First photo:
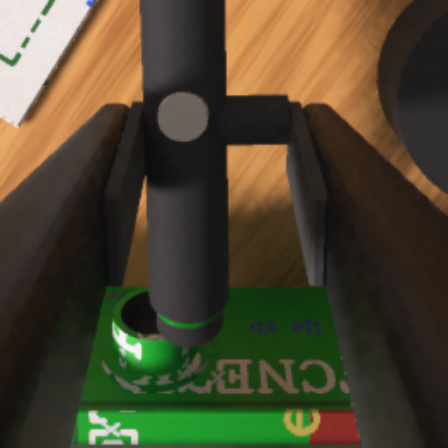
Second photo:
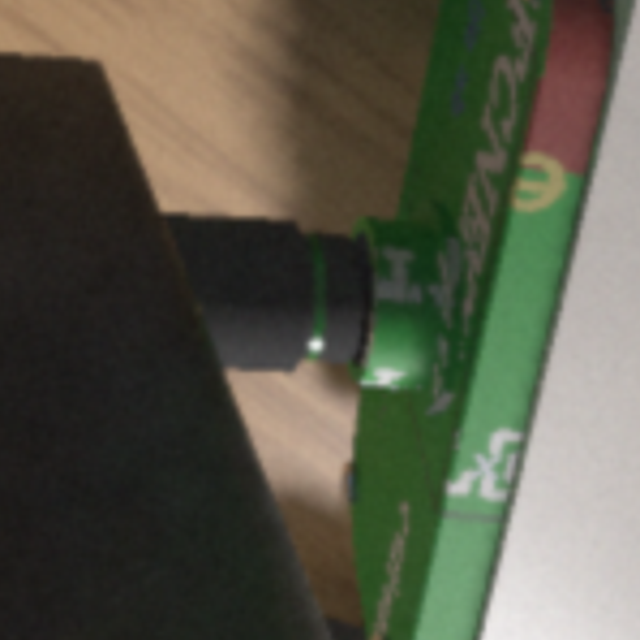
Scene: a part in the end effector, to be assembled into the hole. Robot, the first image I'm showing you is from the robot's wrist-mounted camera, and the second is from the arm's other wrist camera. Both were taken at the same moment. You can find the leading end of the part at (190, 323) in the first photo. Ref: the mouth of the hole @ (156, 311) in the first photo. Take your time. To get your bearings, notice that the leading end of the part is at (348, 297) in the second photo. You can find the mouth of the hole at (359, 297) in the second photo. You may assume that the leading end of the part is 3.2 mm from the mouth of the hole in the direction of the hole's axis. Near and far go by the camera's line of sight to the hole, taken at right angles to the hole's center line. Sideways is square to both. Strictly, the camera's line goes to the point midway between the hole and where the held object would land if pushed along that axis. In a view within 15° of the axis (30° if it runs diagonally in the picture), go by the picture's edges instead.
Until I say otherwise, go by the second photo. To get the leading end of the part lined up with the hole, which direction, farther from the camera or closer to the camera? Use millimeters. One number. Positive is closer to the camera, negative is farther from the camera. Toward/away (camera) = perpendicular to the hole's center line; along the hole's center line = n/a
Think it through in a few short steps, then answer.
The second photo: leading end at (348, 297), hole at (359, 297)
The first photo: leading end at (190, 323), hole at (156, 311)
Let g be the gap along the axis, d the offset away from the second photo's camera, and s the offset downward in the second photo
s ≈ 0.1 mm
In the second photo it looks 0.9 mm out along the axis: 0.98 g + 0.22 d = 0.9
In the first photo it looks 5.5 mm across the axis (right is positive): -0.55 d - 0.83 s = 5.5
Solving: g = 3.2 mm, d = -10.2 mm
Final answer: -10.2
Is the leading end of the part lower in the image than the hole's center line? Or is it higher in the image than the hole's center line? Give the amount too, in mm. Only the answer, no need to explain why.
lower, 0.1 mm
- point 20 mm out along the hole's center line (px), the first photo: (155, 201)
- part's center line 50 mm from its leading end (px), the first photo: (183, 25)
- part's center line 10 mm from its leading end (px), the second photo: (241, 292)
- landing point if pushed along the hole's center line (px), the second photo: (383, 301)
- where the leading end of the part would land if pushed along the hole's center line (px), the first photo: (190, 342)
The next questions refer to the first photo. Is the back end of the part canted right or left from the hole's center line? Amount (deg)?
left, 1 degree
